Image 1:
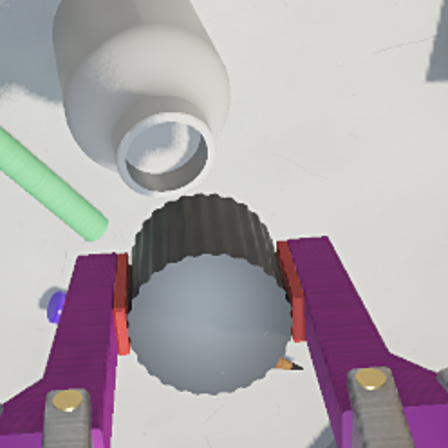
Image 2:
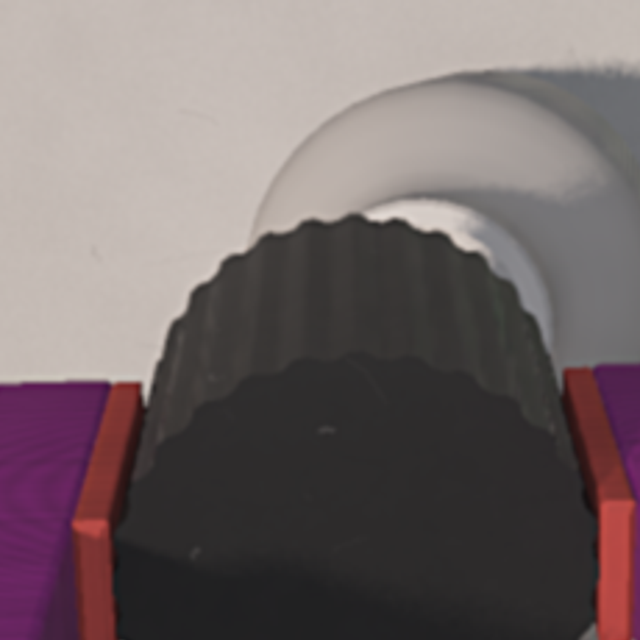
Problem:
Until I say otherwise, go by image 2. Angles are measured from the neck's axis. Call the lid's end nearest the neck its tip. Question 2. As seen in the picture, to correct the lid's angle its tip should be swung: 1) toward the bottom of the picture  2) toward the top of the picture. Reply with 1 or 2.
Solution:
1
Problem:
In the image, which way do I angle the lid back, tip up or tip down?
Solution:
Tip down
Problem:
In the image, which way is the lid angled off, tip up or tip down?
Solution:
Tip up
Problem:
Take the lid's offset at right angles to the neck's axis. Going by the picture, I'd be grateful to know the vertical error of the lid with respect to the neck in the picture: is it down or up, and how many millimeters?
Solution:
Up, 0.9 mm
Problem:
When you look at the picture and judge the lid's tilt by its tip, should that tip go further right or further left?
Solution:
The tip should go further right.
